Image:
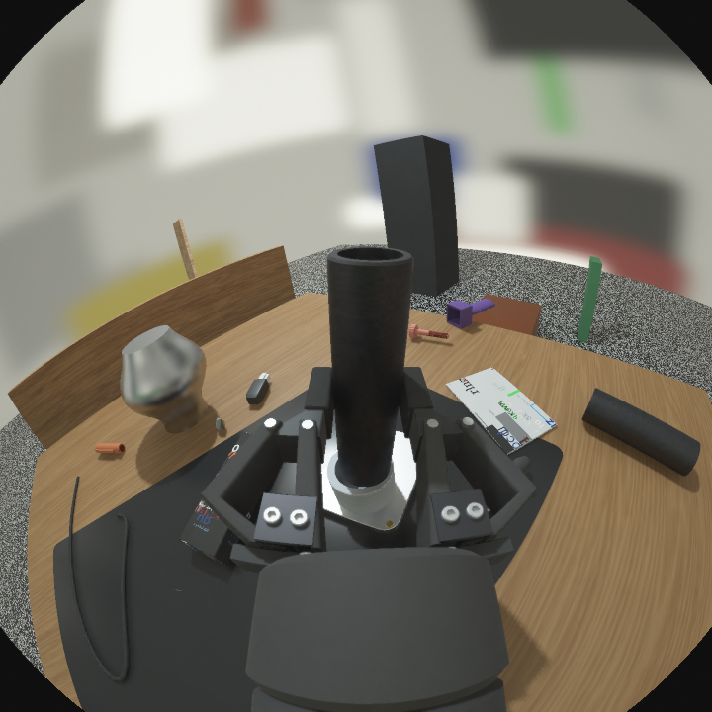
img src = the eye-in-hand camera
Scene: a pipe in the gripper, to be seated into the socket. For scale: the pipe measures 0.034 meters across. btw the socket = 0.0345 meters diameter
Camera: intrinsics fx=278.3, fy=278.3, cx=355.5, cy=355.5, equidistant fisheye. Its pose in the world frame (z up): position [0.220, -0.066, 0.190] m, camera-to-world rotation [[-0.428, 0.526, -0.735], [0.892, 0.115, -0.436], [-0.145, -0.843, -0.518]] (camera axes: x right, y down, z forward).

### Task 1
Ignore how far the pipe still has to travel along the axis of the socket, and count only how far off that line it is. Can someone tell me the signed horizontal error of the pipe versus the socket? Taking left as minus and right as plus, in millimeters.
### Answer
+3 mm
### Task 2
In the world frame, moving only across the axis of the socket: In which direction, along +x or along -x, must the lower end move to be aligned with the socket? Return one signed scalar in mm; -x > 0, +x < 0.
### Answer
-1
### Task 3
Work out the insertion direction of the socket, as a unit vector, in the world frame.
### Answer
[0.00, 0.00, -1.00]
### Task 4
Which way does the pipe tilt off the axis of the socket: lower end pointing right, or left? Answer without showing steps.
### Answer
Left
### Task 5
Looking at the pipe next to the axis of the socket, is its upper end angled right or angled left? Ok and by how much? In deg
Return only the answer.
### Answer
Right, 8°
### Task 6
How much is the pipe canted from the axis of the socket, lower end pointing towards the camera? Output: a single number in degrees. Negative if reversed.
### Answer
-2
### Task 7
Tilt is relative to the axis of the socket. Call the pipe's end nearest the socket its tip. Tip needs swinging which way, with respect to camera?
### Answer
Toward the camera.
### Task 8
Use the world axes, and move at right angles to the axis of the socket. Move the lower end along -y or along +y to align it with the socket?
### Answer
-y
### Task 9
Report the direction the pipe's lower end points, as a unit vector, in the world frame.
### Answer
[0.05, -0.13, -0.99]
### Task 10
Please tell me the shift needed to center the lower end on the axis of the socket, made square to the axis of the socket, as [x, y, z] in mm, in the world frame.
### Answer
[0.5, -3.6, 0.0]
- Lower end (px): [364, 465]
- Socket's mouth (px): [359, 466]
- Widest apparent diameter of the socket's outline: 51 px
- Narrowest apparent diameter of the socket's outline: 40 px
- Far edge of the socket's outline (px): [355, 448]
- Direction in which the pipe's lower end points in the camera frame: [0.00, 0.85, 0.53]
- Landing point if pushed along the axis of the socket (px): [365, 467]
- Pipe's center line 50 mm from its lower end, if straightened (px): [353, 411]
